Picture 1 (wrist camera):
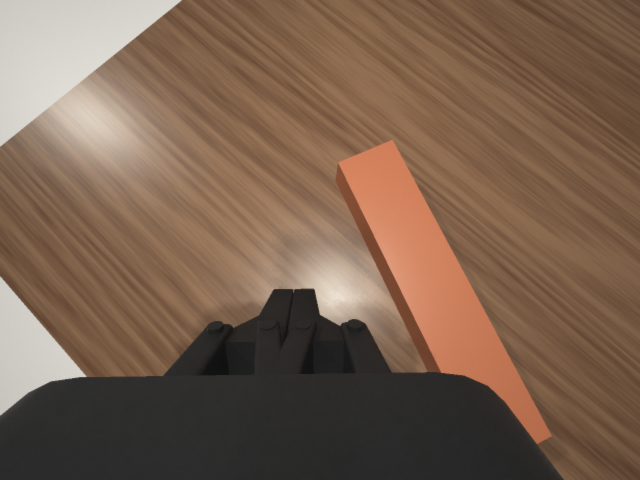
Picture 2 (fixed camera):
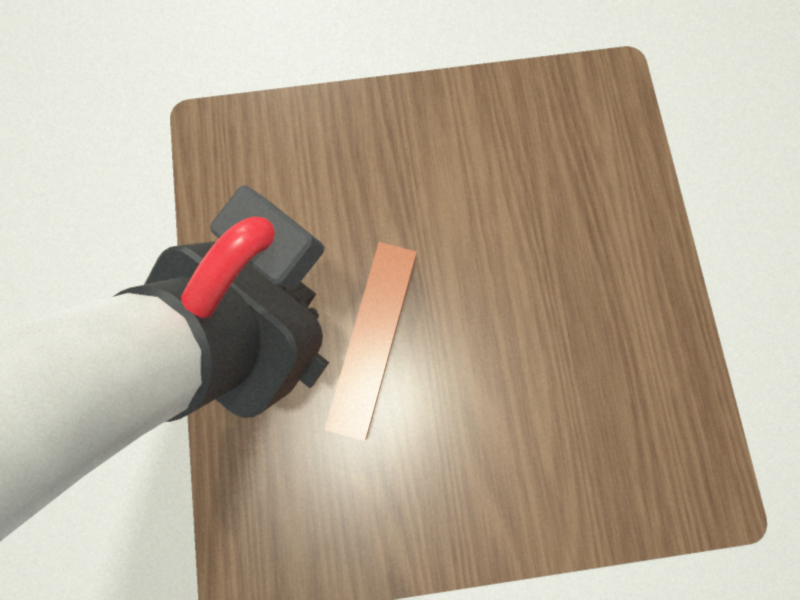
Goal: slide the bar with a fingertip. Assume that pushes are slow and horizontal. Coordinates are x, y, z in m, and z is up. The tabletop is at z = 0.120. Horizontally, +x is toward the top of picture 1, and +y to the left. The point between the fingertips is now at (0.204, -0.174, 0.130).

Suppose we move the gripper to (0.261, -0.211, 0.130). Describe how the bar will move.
It slides, and turns clockwise by about 20° (seen from above).
